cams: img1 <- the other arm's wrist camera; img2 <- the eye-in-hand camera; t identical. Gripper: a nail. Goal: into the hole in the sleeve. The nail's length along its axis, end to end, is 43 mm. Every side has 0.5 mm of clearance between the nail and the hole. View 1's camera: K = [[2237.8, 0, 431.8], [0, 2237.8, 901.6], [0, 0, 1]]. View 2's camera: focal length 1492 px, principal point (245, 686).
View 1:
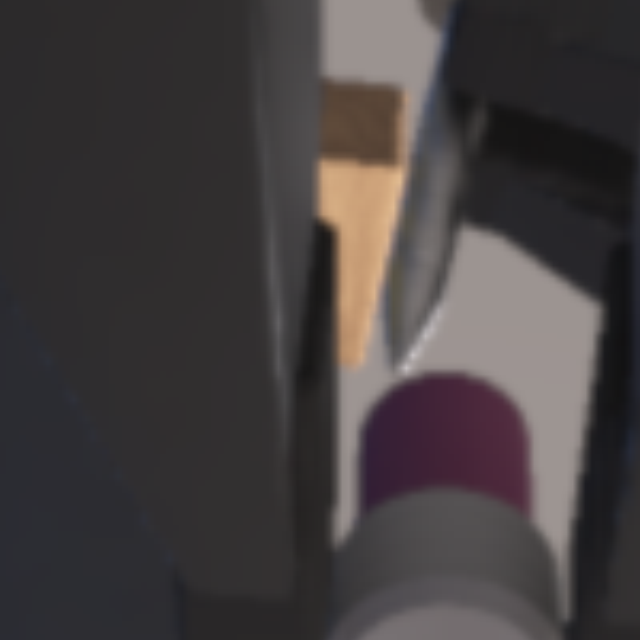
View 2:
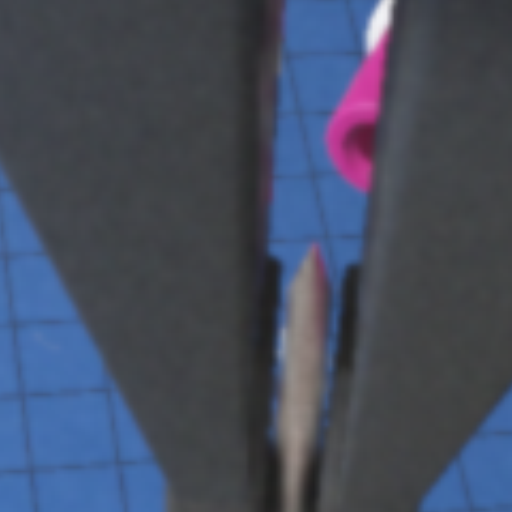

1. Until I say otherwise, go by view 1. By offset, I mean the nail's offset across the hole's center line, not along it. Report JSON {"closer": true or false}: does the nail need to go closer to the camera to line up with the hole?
{"closer": true}
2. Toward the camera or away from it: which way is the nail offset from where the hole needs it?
Away
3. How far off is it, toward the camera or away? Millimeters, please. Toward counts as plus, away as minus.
-1.6 mm
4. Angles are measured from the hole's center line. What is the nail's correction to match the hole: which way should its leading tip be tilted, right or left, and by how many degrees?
Right, 9.0 degrees
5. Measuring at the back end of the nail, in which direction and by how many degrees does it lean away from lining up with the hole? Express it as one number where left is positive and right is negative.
-9.0°
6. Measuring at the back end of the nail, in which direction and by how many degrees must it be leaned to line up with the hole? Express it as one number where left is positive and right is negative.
+9.0°
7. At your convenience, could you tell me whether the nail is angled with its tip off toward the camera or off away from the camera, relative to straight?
Away
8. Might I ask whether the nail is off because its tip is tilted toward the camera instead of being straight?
No
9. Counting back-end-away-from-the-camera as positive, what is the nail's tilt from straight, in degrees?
-16.2 degrees
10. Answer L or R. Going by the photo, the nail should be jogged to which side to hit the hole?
R
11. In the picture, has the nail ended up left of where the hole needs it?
Yes
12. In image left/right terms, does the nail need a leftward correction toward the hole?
No
